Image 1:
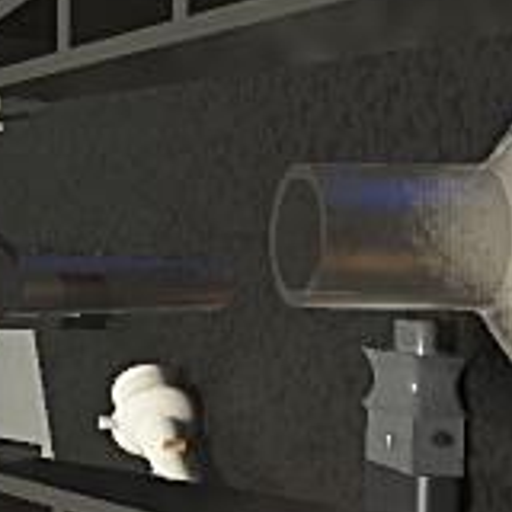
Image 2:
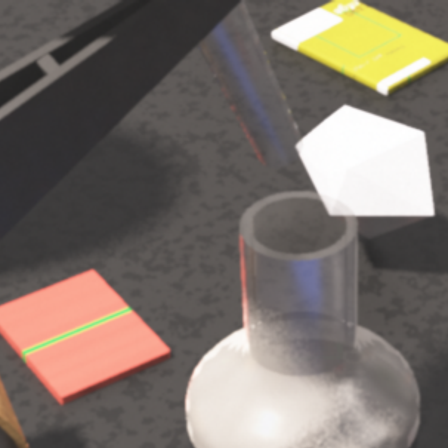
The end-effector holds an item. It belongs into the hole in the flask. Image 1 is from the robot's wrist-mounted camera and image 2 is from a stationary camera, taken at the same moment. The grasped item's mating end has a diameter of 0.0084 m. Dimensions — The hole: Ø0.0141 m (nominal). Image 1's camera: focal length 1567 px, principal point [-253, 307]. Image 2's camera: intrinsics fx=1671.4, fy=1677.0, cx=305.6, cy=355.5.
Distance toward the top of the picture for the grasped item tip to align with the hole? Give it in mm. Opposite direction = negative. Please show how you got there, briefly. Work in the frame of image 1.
Tip at [216, 281], hole at [296, 235]
Gap along the axis ≈ 9.4 mm
Pushed straight in, it lands at [293, 282]
Its miss has a component of 47.3 px toward the bottom of the picture
Scale that way ≈ 8.38 px/mm
Offset = 47.3 / 8.38 = 5.6 mm
=> 5.6
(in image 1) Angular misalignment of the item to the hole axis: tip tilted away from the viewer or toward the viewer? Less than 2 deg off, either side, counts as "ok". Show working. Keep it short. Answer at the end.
If it were straight, the item would be seen about 71° from end-on
It's seen about 51° from end-on
Its back end leans 71 - 51 = 20° toward the viewer, so its tip points away from the viewer
=> away
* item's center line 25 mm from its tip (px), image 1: [38, 280]
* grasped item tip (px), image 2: [281, 150]
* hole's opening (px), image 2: [298, 225]
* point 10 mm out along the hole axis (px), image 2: [297, 167]
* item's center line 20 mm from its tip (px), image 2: [232, 49]
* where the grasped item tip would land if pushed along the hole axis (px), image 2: [283, 204]
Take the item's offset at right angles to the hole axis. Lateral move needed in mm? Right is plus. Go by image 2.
2.1 mm
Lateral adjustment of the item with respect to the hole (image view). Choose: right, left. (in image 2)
Right
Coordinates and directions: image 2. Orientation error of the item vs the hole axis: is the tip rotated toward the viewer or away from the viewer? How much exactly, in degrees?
away, 10 deg
